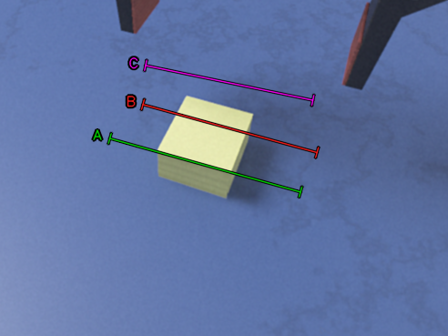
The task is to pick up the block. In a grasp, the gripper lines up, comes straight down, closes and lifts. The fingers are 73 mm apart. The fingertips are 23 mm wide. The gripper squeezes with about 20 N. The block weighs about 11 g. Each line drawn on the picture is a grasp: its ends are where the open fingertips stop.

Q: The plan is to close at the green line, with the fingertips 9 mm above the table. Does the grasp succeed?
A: Yes
